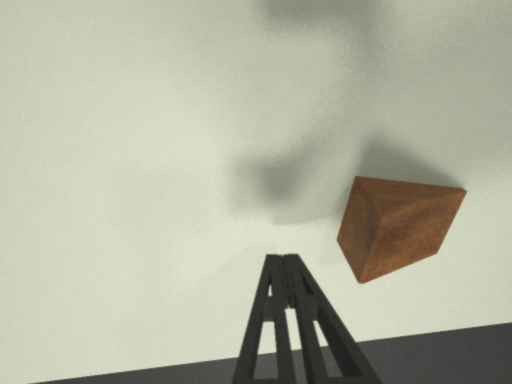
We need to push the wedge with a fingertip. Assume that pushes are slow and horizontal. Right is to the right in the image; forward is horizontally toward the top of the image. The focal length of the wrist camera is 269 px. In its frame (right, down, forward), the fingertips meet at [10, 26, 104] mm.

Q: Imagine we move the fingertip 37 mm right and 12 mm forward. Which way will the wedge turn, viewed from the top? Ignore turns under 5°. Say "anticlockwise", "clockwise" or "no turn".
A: clockwise

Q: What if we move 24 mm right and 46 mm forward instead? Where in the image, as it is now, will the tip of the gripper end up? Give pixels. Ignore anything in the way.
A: [363, 142]

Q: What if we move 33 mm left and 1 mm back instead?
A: [198, 262]

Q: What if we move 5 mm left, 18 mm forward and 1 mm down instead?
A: [271, 216]

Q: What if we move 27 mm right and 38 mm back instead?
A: [338, 327]

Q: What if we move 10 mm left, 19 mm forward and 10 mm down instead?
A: [255, 202]
